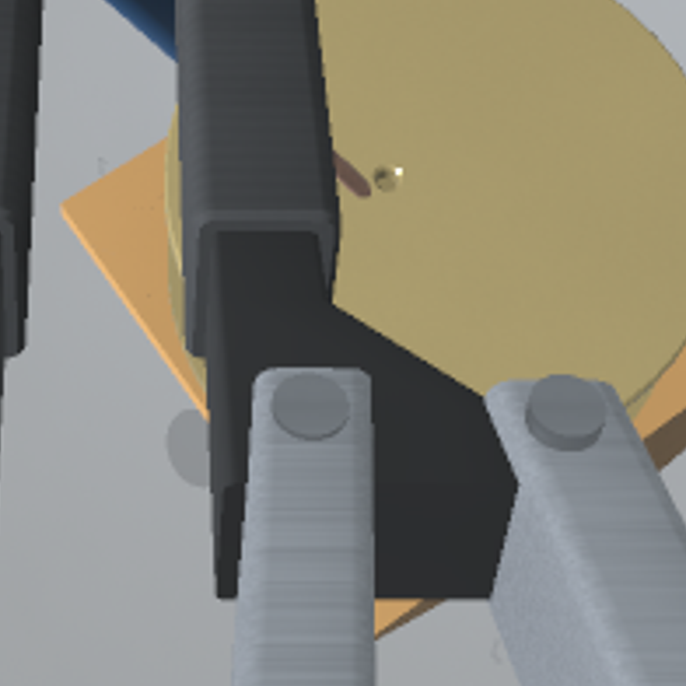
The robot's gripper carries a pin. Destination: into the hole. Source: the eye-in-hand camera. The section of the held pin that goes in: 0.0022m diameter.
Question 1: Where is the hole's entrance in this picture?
(387,177)
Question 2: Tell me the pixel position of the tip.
(369,195)
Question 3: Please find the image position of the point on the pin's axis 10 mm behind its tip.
(343,171)
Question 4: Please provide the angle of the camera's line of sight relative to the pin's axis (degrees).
23°
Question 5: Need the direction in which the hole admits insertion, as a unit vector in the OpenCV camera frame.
[0.01, 0.48, 0.88]
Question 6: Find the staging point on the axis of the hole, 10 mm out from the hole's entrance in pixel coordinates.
(395,143)
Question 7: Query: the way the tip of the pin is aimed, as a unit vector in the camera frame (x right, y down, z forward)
[0.38, 0.36, 0.85]
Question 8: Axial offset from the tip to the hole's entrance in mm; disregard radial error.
7.9 mm
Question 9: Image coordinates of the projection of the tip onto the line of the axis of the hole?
(393,150)
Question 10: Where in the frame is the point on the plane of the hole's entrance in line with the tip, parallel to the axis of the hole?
(364,221)
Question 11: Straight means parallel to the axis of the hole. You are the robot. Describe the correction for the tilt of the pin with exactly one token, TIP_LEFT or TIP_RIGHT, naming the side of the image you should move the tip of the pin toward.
TIP_LEFT
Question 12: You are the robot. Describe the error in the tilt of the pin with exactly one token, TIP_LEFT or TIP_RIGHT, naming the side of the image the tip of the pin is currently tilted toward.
TIP_RIGHT
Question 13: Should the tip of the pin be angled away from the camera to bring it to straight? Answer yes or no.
no
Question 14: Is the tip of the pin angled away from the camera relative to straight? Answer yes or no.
yes
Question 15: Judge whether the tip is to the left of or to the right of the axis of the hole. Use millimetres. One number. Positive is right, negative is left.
-1.7
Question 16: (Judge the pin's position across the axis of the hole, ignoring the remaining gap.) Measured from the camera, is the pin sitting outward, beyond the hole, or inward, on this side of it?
Inward
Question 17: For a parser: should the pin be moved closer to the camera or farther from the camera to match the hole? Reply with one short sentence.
It should be moved farther from the camera.
